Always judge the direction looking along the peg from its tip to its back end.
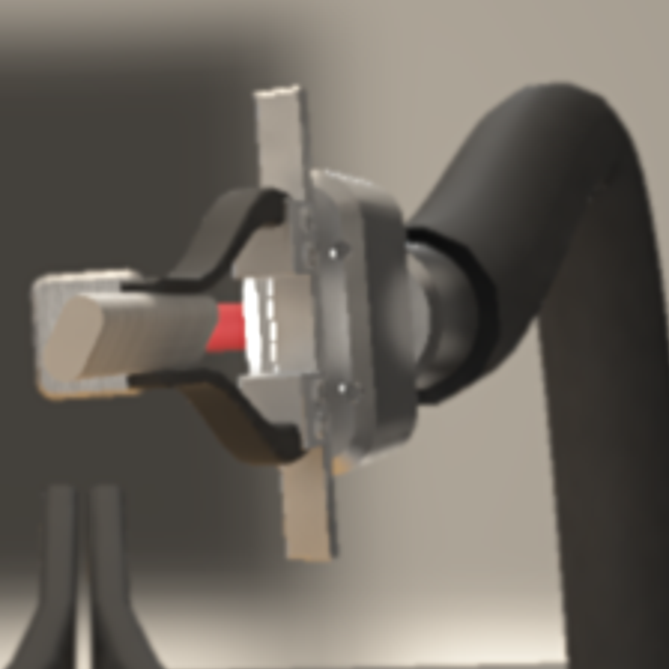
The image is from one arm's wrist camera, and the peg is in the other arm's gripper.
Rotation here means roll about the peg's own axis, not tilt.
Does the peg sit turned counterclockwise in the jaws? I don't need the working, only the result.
No
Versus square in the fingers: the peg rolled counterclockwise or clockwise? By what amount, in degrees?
Clockwise, 31.9°
